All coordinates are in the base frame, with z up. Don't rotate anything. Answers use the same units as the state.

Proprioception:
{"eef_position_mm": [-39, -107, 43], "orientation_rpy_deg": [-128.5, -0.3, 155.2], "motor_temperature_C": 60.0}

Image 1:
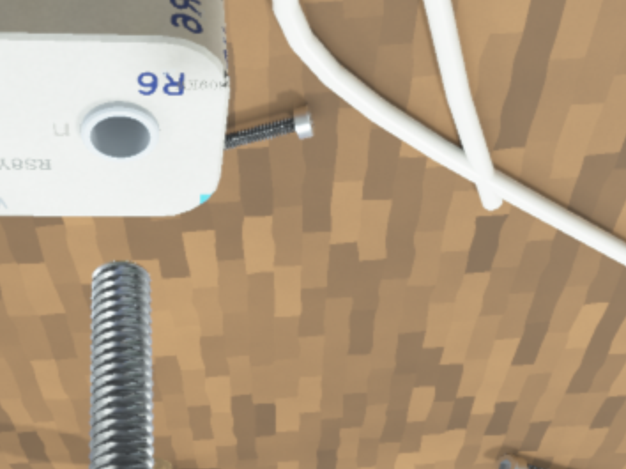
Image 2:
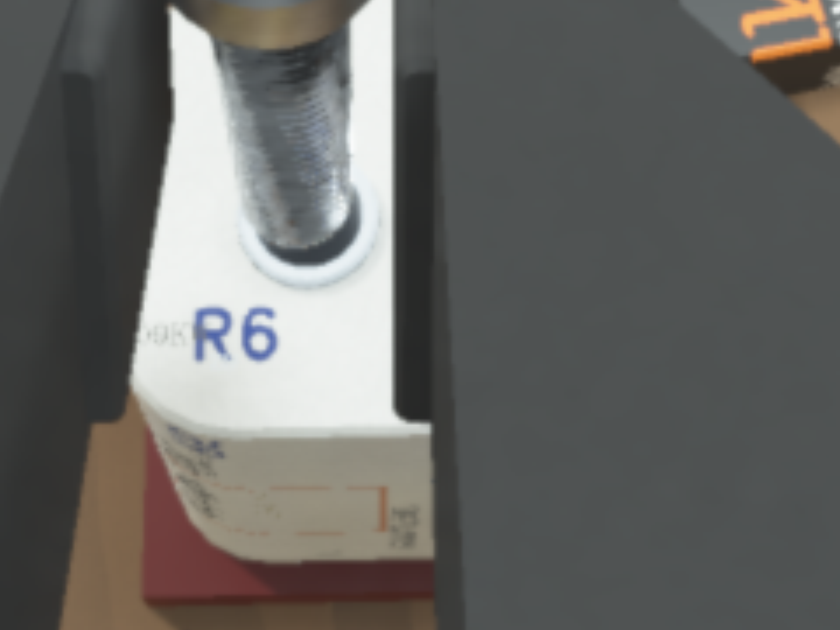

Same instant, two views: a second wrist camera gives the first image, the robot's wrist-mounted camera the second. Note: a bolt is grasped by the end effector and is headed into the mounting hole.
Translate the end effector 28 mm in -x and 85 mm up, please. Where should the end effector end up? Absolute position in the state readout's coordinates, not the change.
[-67, -107, 128]

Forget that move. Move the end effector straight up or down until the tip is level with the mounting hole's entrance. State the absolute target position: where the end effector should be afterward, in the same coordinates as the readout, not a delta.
[-39, -107, 12]
